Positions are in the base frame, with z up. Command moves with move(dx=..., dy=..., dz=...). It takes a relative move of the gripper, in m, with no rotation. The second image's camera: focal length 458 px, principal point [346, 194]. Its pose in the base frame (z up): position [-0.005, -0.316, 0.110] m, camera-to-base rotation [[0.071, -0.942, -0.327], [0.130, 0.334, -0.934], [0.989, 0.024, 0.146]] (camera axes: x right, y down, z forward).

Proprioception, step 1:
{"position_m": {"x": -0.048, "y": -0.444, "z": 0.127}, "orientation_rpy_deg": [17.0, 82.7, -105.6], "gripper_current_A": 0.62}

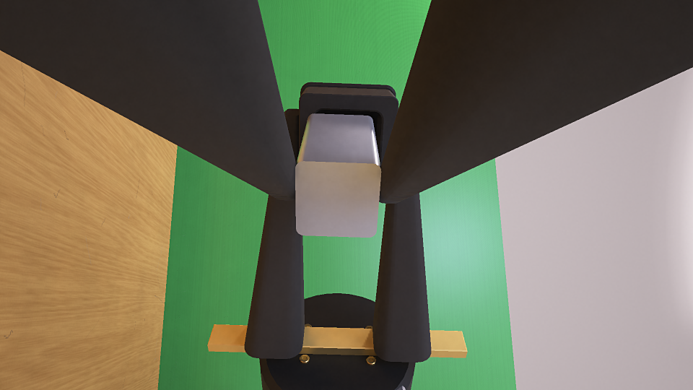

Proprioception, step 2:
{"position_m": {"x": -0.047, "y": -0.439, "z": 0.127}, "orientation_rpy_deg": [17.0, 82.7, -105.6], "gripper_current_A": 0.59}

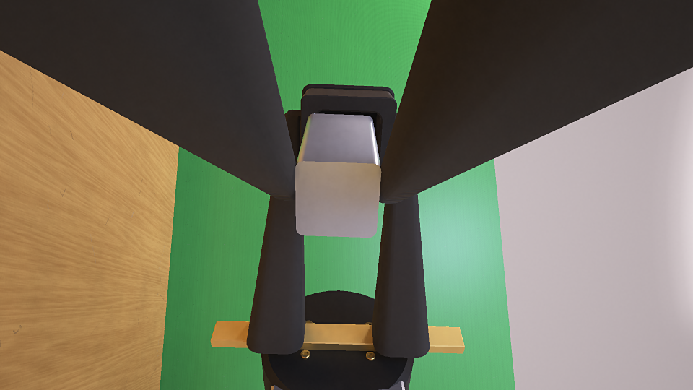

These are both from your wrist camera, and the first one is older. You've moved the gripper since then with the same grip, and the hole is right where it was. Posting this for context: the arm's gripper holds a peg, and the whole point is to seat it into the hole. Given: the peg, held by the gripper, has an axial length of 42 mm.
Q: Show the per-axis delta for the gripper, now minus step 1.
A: {"x": 0.001, "y": 0.005, "z": 0.000}
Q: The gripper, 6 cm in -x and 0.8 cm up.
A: move(dx=-0.060, dy=0.000, dz=0.008)
